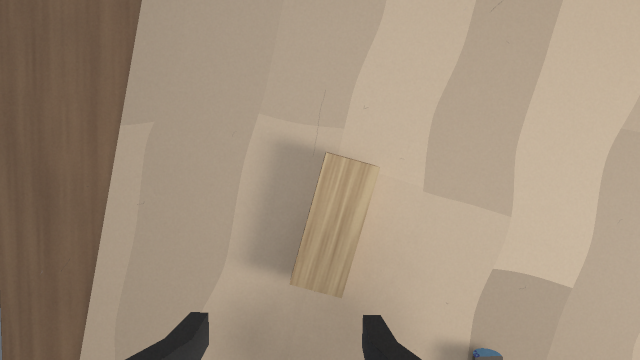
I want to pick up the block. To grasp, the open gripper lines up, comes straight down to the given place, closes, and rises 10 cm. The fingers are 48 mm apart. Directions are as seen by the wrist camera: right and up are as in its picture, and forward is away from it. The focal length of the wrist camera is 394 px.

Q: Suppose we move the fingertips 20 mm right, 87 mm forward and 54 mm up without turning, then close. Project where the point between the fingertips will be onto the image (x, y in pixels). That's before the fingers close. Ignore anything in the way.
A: [338, 166]

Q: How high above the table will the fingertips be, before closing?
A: 11 mm

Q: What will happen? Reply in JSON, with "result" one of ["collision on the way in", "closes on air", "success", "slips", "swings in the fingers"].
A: {"result": "success"}
